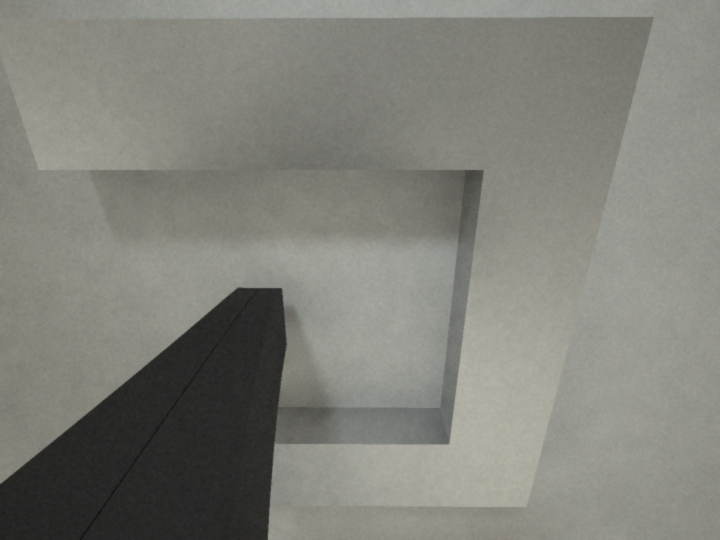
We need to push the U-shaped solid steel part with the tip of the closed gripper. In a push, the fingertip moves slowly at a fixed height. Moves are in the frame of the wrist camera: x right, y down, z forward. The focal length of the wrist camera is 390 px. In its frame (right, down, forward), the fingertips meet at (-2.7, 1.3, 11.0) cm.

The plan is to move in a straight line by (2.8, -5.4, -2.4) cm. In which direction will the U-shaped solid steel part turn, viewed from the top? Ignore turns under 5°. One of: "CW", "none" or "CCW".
CW

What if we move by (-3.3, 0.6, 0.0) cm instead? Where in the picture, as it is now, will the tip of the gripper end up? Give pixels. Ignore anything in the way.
(148, 335)

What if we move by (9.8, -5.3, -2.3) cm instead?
(676, 90)

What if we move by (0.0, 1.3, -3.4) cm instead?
(221, 399)

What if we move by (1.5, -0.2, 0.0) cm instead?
(315, 309)
